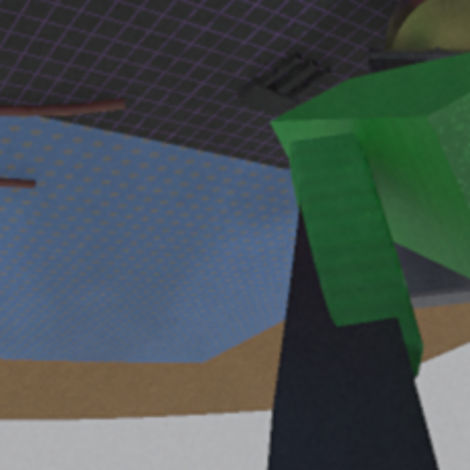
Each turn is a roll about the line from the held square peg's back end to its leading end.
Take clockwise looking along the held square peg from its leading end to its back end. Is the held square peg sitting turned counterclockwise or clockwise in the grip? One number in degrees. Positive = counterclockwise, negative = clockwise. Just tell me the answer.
-20

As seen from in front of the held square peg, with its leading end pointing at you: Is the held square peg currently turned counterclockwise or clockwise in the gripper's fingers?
clockwise

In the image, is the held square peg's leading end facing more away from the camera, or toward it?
away

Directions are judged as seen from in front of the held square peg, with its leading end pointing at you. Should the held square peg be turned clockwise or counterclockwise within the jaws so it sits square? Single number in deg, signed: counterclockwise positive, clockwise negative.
20
